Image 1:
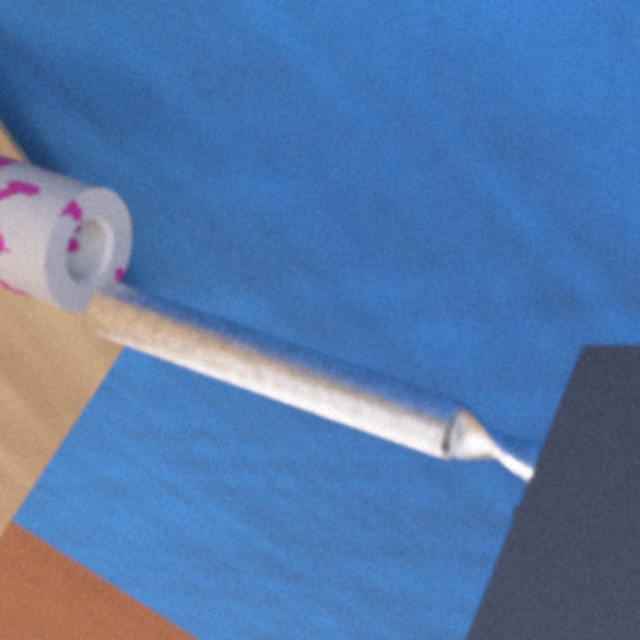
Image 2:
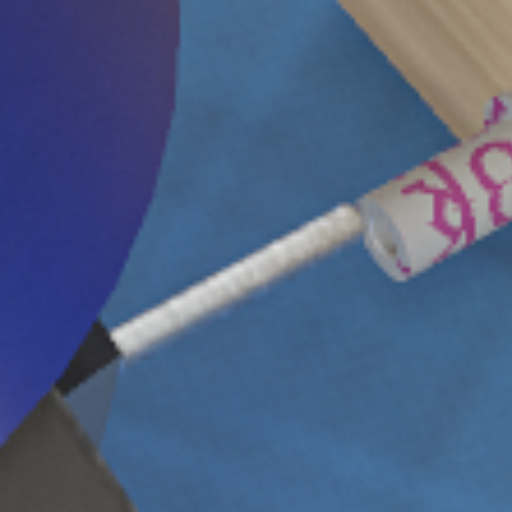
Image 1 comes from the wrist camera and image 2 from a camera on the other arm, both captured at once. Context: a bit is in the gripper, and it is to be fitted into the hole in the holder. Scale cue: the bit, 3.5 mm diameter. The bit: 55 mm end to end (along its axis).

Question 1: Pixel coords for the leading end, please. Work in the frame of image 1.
[102, 306]

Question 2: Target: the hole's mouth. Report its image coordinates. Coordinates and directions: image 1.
[90, 250]

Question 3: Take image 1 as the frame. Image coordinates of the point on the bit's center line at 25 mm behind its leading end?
[468, 435]

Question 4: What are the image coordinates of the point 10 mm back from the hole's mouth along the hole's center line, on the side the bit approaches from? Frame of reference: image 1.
[230, 297]

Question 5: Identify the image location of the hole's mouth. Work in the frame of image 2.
[382, 238]

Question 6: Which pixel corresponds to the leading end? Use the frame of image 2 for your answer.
[356, 220]

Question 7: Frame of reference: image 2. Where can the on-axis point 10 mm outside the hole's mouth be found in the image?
[283, 293]

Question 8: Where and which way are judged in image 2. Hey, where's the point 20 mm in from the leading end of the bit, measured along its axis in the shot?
[154, 330]

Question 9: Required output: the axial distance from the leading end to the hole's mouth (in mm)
2 mm

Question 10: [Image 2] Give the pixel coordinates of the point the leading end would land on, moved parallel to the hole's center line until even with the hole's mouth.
[375, 209]

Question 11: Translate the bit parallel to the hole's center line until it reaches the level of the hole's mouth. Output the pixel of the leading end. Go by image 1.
[75, 297]

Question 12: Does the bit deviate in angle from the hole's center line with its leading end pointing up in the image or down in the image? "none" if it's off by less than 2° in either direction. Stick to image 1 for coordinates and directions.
none

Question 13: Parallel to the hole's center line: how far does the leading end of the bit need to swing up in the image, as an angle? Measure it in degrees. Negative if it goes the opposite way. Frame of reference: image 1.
0
